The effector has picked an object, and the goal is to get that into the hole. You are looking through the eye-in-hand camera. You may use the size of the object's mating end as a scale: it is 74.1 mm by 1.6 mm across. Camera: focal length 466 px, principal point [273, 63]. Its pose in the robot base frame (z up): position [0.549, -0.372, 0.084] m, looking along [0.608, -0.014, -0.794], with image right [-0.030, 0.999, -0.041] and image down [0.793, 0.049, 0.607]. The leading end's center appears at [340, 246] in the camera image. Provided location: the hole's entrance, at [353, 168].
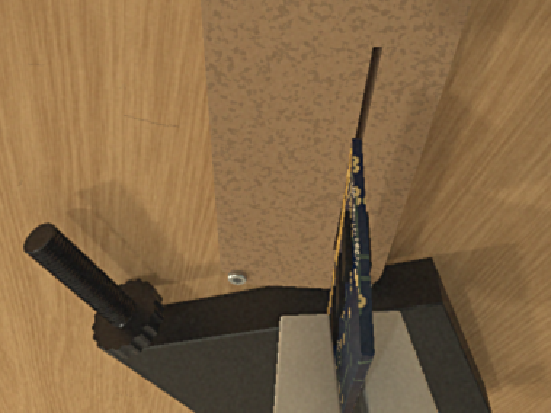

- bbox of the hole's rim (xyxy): [333, 51, 381, 248]
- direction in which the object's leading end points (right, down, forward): [0.09, -0.68, 0.73]
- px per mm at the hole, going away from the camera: 2.6
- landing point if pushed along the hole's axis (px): [334, 167]
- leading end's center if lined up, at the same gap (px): [362, 247]
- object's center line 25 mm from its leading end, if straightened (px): [351, 381]

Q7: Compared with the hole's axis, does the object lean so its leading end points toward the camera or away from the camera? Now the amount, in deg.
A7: toward, 5°

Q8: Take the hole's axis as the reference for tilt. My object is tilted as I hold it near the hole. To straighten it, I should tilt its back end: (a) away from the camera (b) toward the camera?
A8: b

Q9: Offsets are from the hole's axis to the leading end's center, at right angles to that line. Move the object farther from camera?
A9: Yes

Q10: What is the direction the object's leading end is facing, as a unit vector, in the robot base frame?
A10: [-0.10, 0.05, -0.99]

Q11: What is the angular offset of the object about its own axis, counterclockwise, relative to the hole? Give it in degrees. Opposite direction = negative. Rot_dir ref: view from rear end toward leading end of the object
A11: 3

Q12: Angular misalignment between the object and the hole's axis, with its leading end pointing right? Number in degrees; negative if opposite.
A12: 4

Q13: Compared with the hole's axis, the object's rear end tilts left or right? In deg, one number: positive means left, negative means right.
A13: 4

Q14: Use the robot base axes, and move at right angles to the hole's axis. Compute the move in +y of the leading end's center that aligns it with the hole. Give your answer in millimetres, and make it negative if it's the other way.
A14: 4.8

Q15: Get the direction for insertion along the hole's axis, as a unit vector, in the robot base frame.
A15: [0.00, 0.00, -1.00]
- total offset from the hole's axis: 4.8 mm
